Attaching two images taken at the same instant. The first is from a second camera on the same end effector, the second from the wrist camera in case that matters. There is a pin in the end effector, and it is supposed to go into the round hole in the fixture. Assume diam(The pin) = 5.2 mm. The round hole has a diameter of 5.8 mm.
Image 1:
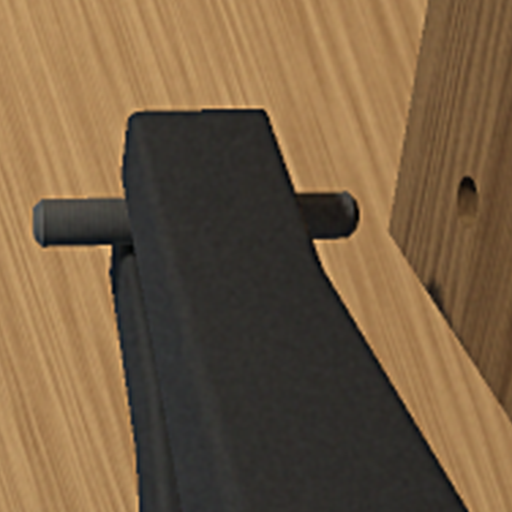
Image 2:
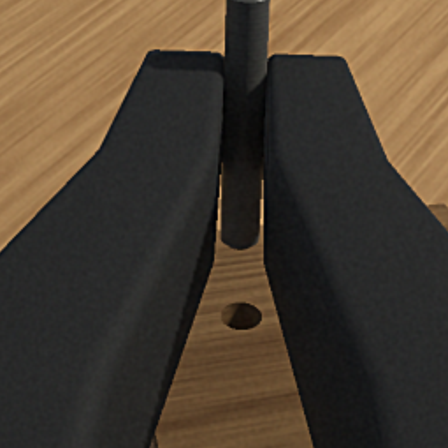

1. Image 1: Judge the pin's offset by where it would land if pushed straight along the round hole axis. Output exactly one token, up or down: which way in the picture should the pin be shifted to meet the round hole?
up
